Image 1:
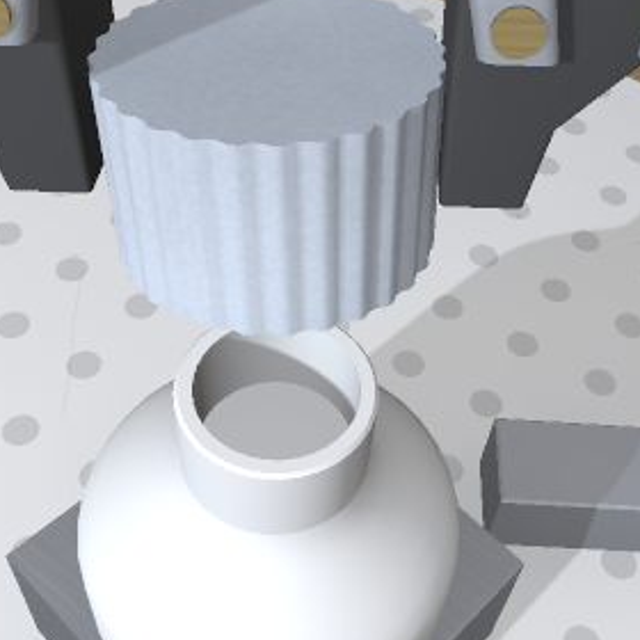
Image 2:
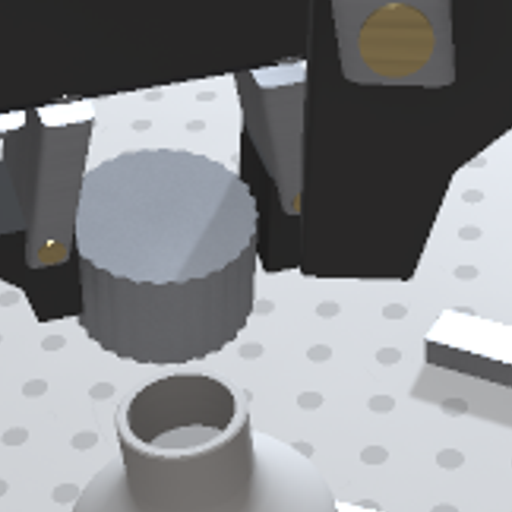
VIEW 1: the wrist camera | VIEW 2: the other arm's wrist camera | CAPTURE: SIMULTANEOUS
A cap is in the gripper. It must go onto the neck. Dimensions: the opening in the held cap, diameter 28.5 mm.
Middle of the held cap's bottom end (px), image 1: (278, 232)
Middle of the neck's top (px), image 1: (277, 386)
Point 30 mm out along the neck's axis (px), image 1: (282, 230)
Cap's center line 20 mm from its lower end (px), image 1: (270, 63)
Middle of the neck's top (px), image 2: (181, 410)
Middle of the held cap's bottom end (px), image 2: (163, 296)
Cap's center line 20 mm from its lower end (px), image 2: (161, 218)
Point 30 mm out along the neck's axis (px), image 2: (160, 293)
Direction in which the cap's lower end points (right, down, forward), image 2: [-0.05, 0.60, 0.79]
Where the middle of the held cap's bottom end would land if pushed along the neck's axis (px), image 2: (183, 410)
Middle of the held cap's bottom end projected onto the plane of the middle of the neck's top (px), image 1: (274, 385)

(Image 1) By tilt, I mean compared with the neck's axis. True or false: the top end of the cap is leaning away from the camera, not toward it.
True

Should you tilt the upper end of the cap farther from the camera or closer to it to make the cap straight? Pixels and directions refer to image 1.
closer

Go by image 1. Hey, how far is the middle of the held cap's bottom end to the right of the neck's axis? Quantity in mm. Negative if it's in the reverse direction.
-0.4

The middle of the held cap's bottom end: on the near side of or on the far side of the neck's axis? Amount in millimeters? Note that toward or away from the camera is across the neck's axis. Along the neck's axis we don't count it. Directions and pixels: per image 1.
Far side, 0.2 mm
